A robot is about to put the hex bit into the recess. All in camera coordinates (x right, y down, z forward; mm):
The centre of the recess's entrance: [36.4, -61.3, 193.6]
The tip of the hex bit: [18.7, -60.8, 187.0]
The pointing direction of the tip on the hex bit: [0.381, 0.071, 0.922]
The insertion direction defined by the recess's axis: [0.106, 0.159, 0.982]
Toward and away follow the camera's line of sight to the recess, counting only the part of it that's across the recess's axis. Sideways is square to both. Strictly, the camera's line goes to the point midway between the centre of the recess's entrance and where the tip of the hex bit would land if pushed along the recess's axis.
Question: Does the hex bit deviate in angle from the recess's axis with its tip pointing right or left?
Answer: Right
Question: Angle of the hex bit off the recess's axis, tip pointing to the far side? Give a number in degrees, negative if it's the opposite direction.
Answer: 6
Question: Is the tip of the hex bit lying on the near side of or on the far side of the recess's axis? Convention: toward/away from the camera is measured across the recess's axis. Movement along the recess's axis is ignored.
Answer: Near side
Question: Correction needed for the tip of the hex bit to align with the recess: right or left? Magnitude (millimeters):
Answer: Right, 16.7 mm
